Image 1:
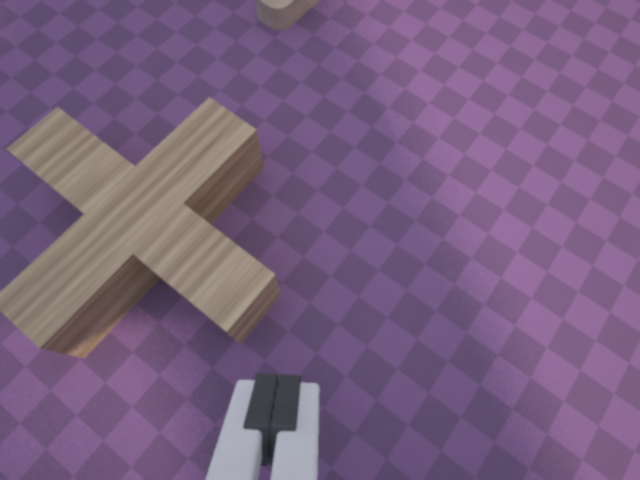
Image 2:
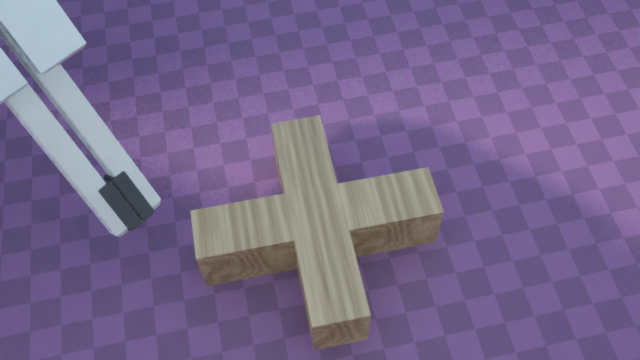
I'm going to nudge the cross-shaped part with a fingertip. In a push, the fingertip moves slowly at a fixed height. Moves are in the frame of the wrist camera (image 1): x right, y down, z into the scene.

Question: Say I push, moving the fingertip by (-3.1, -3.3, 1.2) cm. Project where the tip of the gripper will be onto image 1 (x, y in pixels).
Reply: (184, 275)

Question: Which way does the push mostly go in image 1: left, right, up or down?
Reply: up

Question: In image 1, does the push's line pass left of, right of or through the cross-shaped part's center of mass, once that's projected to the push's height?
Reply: Through it

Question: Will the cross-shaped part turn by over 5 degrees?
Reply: No

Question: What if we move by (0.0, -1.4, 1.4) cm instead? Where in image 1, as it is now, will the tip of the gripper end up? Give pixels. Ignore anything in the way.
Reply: (282, 334)

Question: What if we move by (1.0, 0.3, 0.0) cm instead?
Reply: (312, 402)
